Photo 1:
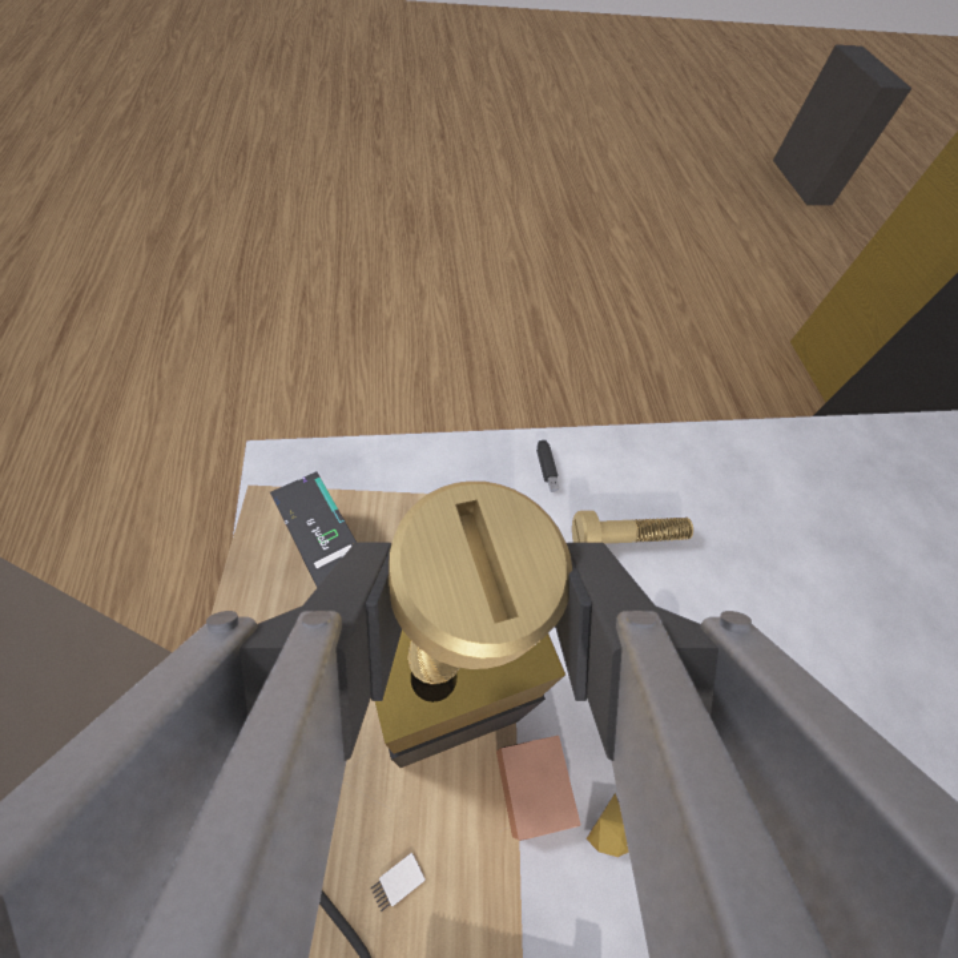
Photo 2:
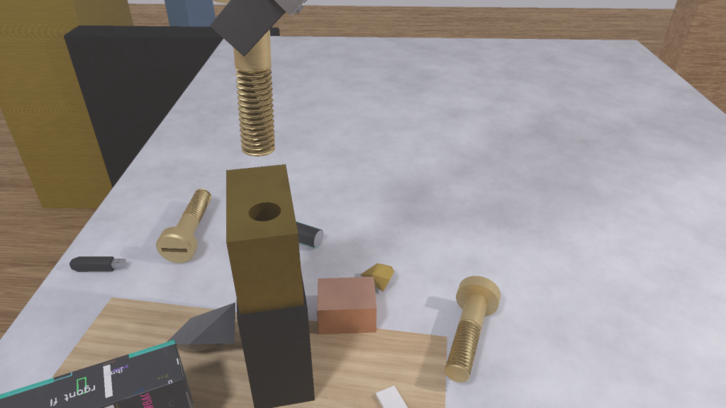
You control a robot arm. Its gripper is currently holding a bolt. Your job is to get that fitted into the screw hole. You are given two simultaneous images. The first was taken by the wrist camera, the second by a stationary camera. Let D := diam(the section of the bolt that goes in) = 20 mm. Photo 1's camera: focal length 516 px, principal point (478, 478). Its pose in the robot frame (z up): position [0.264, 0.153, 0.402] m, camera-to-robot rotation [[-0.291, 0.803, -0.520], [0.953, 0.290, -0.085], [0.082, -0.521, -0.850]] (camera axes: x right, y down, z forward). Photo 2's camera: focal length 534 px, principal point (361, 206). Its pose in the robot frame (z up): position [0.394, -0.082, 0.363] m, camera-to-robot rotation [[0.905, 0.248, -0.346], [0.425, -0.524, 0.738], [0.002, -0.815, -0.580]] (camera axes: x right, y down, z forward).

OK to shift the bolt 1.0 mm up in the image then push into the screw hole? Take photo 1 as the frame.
Not yet. Swing the bolt's upper end 5.5° left, pivoting on its bottom. Then make that move, and guide it straight in.
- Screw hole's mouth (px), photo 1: (433, 676)
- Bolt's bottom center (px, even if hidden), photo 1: (434, 655)
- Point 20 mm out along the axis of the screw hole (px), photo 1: (434, 667)
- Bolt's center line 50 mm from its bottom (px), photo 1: (453, 619)
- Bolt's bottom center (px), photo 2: (258, 149)
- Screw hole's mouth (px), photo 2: (264, 211)
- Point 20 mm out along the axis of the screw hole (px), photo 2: (261, 185)
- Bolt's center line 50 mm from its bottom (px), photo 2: (253, 64)
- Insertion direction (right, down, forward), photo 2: [0.00, 0.81, 0.58]
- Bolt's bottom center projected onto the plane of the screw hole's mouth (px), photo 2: (266, 211)
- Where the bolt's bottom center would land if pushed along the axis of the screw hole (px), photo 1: (433, 679)

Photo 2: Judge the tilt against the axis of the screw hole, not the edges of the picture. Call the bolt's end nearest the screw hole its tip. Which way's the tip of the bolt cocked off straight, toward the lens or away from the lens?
Toward

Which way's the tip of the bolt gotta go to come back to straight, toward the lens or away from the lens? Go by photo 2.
Away
